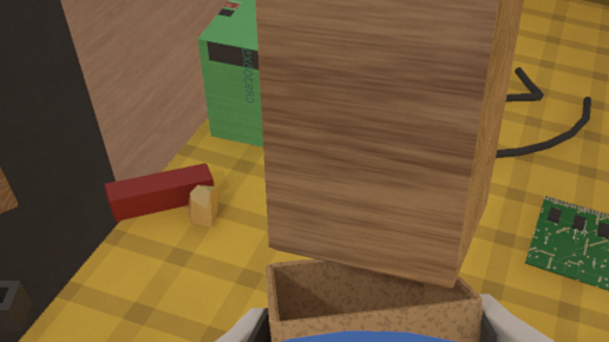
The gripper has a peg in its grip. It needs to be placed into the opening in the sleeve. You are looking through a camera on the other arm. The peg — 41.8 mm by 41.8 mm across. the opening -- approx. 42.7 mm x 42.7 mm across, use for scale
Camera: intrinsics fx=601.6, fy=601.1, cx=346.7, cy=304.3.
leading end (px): (385,228)
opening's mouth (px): (361,279)
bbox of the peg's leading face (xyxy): [276, 182, 480, 288]
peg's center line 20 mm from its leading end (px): (391,148)
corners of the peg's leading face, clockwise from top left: (338,182), (480,208), (447,288), (276,250)
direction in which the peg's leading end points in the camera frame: [-0.03, 0.81, 0.59]
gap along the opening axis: 12.4 mm
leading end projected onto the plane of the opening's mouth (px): (387,276)
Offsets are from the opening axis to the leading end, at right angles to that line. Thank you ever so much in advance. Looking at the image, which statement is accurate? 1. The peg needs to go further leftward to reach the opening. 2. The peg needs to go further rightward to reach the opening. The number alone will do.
1
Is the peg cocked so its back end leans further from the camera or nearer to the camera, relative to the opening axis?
nearer
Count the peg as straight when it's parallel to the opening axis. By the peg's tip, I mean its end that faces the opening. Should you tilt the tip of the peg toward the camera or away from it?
toward
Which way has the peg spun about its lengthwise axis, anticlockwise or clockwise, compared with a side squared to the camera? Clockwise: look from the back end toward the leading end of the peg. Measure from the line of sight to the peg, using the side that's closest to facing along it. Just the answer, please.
clockwise
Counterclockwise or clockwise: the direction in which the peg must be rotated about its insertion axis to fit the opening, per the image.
counterclockwise
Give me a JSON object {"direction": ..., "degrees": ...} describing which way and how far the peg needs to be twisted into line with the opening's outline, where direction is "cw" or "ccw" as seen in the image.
{"direction": "ccw", "degrees": 29}
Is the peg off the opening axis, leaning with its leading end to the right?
no
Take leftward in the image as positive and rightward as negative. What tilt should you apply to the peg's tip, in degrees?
-6°
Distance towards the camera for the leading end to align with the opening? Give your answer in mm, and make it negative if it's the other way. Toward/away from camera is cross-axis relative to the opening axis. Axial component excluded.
0.6
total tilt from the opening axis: 16°
